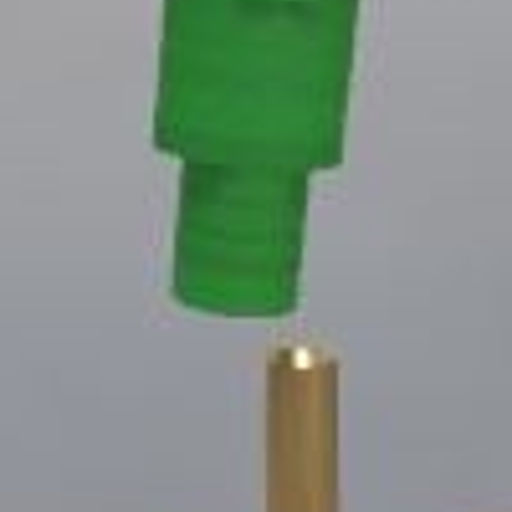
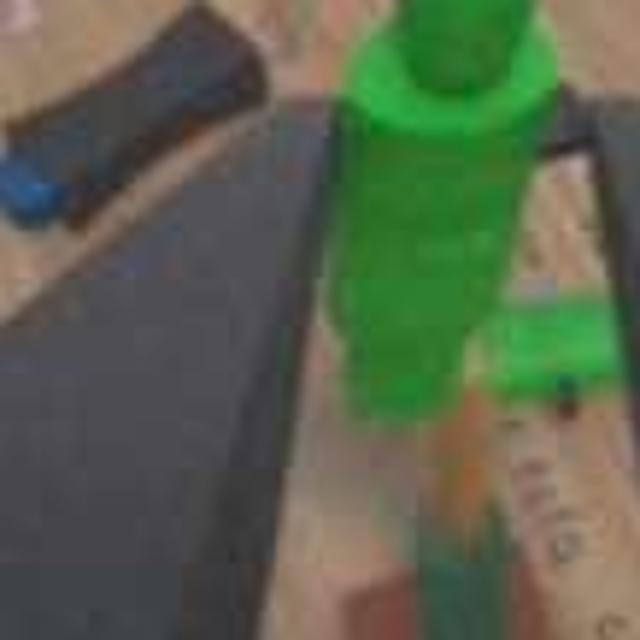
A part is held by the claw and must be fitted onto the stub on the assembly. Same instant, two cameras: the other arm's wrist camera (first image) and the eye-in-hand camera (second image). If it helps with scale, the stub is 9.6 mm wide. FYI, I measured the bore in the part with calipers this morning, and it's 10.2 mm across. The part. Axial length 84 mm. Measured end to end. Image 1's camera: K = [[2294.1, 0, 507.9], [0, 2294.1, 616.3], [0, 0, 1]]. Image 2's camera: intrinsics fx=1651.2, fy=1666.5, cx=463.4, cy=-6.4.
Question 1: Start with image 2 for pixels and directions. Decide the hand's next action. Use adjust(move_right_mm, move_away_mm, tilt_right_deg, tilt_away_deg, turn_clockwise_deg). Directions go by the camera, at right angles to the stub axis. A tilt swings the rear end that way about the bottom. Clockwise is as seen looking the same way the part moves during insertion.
adjust(7.5, 6.9, -7, 0, 0)
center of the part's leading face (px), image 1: x=233, y=301
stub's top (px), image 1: x=300, y=343
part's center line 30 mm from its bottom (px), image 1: x=257, y=53
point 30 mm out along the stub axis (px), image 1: x=296, y=103
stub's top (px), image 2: x=458, y=346
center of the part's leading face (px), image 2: x=402, y=368
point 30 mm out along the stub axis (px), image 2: x=457, y=220
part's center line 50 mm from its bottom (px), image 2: x=442, y=131
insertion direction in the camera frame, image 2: [0.00, 0.66, 0.75]
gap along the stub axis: 7.1 mm
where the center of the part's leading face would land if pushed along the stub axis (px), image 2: x=404, y=395
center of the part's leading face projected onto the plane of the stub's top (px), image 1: x=235, y=357

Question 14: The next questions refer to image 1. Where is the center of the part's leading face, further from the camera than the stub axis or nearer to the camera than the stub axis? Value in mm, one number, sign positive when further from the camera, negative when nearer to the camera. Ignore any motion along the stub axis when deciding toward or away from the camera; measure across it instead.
-6.2
